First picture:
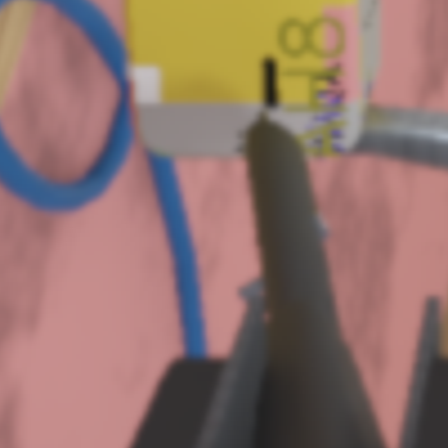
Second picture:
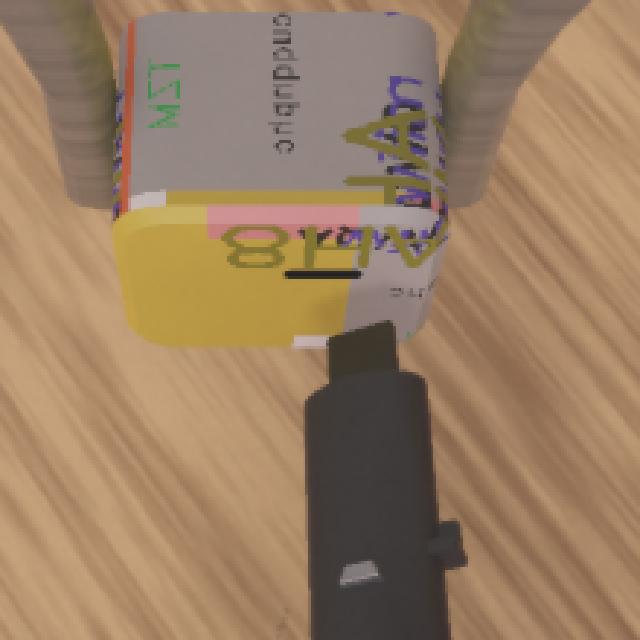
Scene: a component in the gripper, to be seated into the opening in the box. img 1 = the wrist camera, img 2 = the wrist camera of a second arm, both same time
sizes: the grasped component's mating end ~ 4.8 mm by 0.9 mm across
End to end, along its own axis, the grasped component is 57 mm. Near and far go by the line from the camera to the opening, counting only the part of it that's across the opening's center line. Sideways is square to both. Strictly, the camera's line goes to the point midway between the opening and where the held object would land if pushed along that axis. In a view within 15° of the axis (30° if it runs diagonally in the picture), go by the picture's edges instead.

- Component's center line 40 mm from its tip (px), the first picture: x=314, y=387
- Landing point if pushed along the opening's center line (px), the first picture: x=281, y=106
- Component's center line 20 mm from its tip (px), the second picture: x=377, y=599
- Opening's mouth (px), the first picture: x=270, y=83
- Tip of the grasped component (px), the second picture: x=360, y=331

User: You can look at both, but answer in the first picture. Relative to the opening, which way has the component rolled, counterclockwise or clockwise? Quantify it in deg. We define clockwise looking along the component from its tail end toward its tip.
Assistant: Counterclockwise, 25°

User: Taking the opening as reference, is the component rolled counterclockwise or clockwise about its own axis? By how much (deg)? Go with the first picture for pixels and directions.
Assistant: Counterclockwise, 25°
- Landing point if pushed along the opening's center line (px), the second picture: x=358, y=268
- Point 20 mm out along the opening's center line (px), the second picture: x=330, y=559
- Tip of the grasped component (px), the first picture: x=272, y=130
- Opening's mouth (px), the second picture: x=322, y=274

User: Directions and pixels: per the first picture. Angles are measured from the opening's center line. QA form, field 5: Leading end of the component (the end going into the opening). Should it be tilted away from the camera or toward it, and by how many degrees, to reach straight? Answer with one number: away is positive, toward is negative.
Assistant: -6°

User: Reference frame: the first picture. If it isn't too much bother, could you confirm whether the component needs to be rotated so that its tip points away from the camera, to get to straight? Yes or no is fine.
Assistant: No

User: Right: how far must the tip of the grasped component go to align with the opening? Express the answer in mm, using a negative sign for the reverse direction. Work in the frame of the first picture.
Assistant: -1.8
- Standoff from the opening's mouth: 4.7 mm

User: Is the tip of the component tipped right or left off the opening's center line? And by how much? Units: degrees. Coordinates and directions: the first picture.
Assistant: Left, 14°

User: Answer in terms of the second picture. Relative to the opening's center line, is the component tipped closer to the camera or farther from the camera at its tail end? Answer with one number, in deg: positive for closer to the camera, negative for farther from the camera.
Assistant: 15

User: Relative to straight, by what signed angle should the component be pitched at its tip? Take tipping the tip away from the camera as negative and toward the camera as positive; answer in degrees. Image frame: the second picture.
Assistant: +15°
